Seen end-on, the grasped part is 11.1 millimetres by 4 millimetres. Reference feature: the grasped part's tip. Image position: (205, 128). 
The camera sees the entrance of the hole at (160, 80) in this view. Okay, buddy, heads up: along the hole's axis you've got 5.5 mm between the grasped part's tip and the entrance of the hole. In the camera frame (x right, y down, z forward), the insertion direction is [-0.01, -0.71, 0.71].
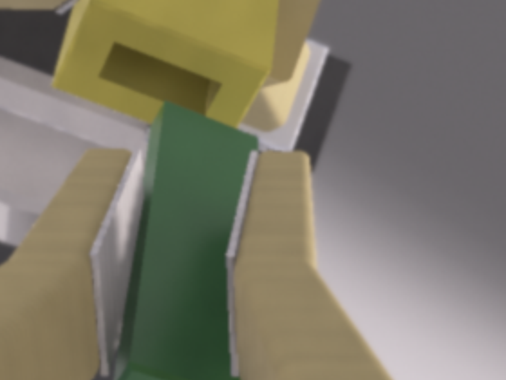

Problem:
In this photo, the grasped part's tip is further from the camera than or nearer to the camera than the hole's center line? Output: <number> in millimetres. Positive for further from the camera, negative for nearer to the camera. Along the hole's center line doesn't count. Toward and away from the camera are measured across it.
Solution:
1.0
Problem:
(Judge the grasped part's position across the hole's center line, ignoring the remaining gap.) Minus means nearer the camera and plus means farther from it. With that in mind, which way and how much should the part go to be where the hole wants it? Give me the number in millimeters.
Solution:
-1.0 mm
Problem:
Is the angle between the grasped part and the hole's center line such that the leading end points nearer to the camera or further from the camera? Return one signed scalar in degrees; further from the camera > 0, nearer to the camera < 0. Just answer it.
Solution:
2
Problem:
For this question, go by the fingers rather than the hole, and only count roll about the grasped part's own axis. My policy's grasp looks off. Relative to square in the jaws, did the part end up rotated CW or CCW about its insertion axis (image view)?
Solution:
CW
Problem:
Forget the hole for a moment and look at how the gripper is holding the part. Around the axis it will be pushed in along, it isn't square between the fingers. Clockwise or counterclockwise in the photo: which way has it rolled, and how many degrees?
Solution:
clockwise, 28 degrees
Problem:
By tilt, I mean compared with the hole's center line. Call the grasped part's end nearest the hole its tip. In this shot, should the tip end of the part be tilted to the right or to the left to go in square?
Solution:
It should be tilted to the right.
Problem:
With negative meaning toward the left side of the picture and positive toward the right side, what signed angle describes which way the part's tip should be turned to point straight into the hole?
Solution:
+2°
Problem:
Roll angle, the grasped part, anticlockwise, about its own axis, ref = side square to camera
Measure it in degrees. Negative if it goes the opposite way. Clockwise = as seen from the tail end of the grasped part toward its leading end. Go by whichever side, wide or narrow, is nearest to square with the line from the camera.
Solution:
-19
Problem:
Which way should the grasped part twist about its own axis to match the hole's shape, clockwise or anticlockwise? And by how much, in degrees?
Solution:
anticlockwise, 2°
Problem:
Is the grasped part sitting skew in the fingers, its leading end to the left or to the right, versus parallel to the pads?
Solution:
left
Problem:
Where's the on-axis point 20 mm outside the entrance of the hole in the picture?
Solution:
(136, 205)
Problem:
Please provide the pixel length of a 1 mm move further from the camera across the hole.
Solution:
6.9
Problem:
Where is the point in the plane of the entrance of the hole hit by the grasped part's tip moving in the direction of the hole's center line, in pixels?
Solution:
(210, 96)
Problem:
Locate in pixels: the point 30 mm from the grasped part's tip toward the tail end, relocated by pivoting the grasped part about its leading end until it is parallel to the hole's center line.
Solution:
(174, 336)
